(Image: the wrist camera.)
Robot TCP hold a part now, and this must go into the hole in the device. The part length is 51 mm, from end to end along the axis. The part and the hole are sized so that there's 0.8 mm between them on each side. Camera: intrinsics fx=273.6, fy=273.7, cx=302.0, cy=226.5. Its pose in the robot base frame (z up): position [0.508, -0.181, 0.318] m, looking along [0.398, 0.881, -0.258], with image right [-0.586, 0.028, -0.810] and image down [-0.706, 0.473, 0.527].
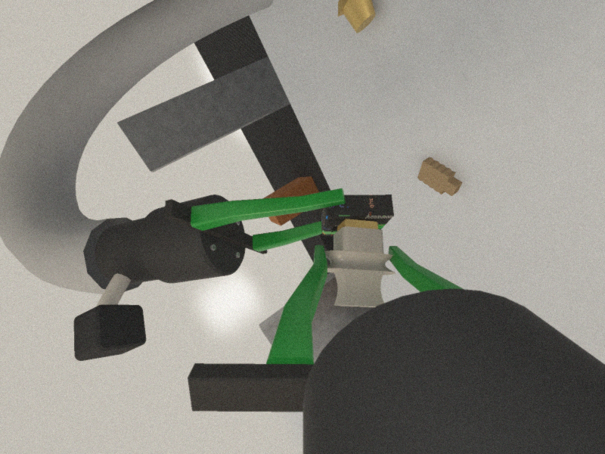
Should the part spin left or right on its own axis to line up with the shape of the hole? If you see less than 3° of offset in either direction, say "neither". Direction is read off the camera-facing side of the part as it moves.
Left

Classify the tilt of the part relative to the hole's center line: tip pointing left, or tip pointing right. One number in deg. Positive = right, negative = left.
2.8

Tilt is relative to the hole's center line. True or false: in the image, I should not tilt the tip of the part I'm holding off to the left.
False

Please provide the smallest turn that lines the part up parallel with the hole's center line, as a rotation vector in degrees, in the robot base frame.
[0, -3, 1]

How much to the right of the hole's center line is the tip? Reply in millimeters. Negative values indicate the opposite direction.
6.2

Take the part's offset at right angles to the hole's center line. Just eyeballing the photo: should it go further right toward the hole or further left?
It should go further left.

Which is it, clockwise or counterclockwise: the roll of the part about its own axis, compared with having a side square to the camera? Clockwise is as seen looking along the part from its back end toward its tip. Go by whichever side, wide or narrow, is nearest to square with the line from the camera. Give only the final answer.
Clockwise

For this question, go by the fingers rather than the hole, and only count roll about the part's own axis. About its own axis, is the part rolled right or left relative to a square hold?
Right

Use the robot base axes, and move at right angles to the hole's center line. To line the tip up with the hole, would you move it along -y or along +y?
+y

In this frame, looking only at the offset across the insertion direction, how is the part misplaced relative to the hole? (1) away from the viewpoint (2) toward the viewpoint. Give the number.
2

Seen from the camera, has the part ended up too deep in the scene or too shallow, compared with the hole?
Too shallow

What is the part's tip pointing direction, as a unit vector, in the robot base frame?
[0.77, -0.19, -0.61]

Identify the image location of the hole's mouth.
(348, 230)

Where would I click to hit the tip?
(356, 223)

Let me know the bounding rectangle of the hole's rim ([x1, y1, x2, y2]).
[331, 226, 366, 233]

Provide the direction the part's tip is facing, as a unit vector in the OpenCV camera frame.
[0.04, -0.96, 0.29]

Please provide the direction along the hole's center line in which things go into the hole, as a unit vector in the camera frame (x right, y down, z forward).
[-0.01, -0.95, 0.31]

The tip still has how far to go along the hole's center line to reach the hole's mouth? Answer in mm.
2.8 mm

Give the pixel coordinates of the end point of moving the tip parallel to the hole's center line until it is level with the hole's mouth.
(356, 219)
